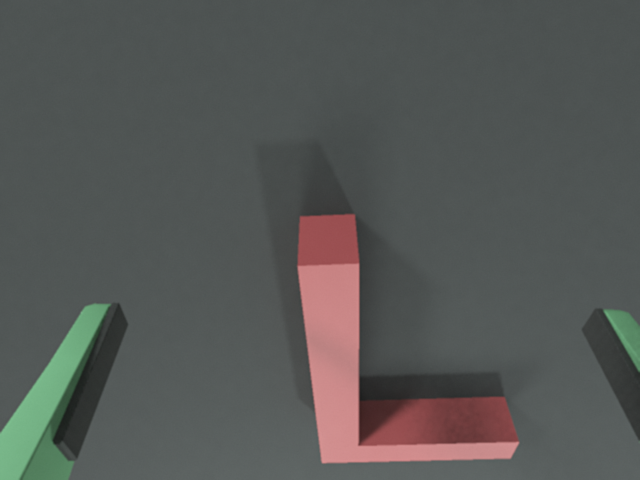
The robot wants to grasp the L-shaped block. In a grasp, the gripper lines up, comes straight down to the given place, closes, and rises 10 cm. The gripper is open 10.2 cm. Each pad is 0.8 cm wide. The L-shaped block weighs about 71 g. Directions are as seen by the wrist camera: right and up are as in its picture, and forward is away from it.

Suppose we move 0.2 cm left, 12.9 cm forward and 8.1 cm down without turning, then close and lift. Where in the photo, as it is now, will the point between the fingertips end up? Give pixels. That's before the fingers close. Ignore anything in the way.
[332, 433]

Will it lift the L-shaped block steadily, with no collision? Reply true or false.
false
